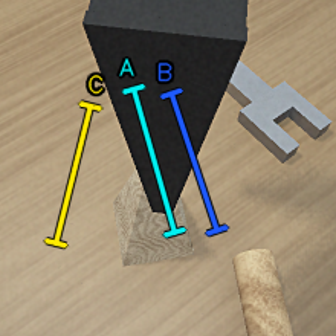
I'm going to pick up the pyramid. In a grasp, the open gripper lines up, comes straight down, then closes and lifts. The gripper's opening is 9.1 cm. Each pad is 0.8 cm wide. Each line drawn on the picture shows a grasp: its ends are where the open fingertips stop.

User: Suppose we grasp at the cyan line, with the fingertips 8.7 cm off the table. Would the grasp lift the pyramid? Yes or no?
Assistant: Yes
